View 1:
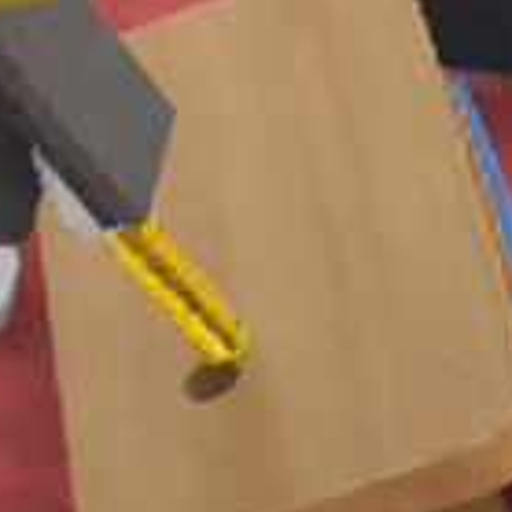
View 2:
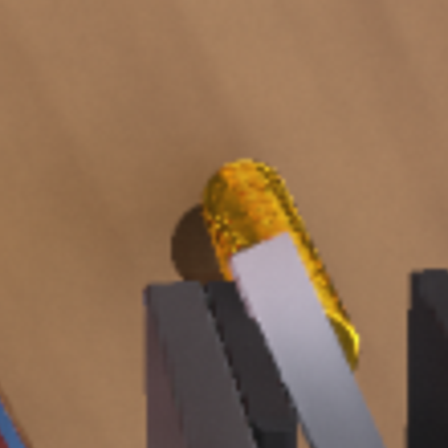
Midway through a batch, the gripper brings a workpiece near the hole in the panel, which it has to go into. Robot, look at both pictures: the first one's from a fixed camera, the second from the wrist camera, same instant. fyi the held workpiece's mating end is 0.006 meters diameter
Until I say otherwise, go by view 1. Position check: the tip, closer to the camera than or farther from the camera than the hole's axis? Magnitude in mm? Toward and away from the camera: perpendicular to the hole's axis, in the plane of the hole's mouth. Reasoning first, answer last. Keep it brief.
View 1: tip at (224, 343), hole at (211, 379)
View 2: tip at (243, 200), hole at (218, 246)
Let g be the gap along the axis, d the offset away from view 1's camera, and s the offset to the right in view 1
s ≈ 3.1 mm
In view 1 it looks 3.0 mm out along the axis: 0.78 g + 0.63 d = 3.0
In view 2 it looks -0.5 mm out along the axis: 0.27 g - 0.93 d + 0.25 s = -0.5
Solving: g = 2.2 mm, d = 2.0 mm
So: farther, 2.0 mm
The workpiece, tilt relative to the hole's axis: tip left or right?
right
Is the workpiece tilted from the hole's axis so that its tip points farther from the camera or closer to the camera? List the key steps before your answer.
If it were straight, the workpiece would be seen about 51° from end-on
It's seen about 47° from end-on
Its back end leans 51 - 47 = 4° closer to the camera, so its tip points farther from the camera
So: farther
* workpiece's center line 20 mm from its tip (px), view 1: (137, 238)
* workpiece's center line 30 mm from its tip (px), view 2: (316, 372)
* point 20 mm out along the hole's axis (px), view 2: (290, 302)
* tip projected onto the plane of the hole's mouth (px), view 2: (236, 195)
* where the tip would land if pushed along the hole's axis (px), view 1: (230, 357)
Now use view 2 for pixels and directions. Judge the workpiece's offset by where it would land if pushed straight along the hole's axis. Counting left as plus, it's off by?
-1.3 mm
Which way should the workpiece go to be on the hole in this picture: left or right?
left
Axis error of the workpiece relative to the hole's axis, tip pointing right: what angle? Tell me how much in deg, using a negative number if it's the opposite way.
5
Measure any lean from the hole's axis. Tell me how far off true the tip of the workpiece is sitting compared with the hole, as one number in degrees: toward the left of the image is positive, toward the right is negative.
-5°
